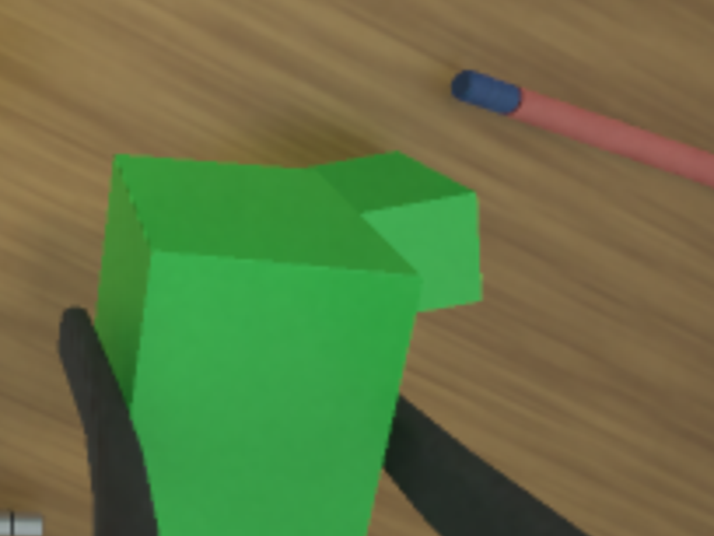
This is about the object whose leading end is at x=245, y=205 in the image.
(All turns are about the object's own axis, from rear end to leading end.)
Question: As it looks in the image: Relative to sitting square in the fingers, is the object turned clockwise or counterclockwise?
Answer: Clockwise
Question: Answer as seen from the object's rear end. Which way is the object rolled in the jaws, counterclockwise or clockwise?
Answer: Counterclockwise
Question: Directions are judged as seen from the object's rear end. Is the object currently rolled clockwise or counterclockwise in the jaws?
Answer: Counterclockwise
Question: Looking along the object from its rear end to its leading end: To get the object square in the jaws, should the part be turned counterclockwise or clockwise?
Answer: Clockwise
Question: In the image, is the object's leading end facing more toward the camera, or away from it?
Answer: Toward
